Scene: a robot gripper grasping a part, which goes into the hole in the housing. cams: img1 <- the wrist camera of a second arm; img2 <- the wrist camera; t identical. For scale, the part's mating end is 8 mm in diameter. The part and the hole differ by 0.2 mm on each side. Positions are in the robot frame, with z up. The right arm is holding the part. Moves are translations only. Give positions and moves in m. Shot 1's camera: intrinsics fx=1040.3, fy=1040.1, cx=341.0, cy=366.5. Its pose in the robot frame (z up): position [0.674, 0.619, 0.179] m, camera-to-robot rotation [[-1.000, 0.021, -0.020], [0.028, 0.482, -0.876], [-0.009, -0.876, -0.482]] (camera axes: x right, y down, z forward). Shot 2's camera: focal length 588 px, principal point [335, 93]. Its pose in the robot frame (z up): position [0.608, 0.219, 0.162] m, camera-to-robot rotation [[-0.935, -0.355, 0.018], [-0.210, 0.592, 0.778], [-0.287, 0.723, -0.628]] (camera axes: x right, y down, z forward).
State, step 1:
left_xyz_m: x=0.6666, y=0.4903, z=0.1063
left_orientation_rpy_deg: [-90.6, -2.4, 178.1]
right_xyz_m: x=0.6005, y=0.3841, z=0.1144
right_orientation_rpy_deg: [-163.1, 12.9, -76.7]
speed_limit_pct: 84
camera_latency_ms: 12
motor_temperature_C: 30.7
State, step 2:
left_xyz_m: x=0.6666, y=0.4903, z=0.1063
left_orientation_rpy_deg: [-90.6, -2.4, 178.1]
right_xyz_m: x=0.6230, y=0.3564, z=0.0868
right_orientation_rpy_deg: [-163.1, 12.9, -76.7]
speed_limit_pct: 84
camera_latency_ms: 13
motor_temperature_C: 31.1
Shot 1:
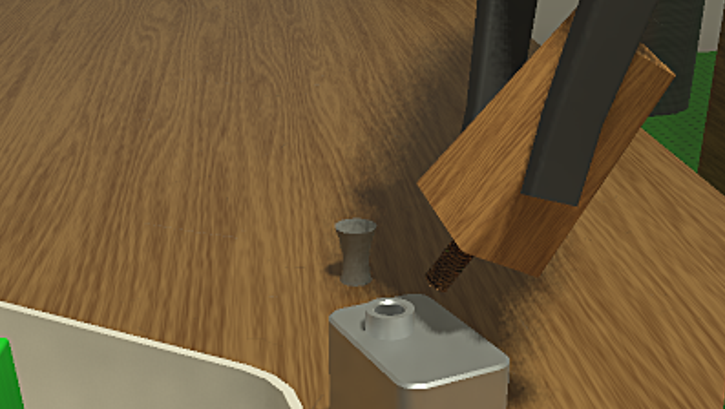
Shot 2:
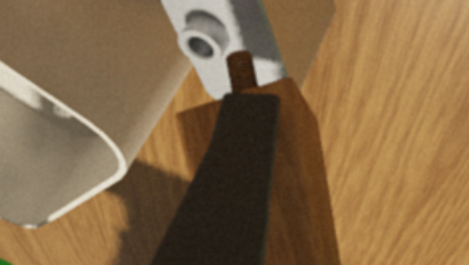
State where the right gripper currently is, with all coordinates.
x=0.6230, y=0.3564, z=0.0868
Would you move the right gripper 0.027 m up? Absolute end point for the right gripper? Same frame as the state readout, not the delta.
x=0.6230, y=0.3564, z=0.1138
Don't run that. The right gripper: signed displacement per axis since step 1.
x=0.0225, y=-0.0277, z=-0.0276
